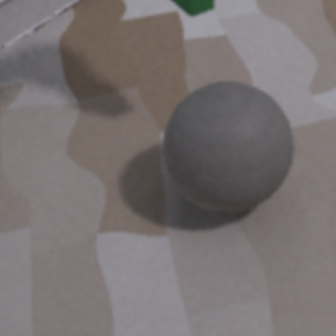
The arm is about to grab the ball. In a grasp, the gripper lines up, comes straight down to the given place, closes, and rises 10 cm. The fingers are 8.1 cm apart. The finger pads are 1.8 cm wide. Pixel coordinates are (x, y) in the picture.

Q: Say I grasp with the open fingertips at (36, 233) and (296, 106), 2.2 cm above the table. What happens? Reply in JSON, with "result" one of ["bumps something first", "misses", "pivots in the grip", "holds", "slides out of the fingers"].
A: {"result": "holds"}
